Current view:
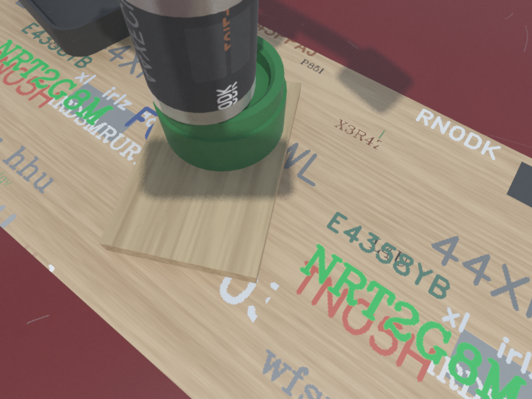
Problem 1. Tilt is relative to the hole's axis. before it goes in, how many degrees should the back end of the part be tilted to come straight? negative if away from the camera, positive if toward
-2.2°

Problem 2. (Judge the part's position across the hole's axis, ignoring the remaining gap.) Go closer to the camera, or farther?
Farther.

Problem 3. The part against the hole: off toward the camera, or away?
toward the camera

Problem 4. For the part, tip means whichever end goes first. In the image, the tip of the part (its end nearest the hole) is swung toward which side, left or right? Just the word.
left

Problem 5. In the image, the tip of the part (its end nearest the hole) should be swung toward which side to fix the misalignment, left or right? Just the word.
right

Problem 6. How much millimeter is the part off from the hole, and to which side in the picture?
7.7 mm to the left

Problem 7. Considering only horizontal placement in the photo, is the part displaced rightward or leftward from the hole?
It's displaced leftward.

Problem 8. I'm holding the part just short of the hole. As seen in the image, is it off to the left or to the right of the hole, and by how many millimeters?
To the left, 7.7 mm
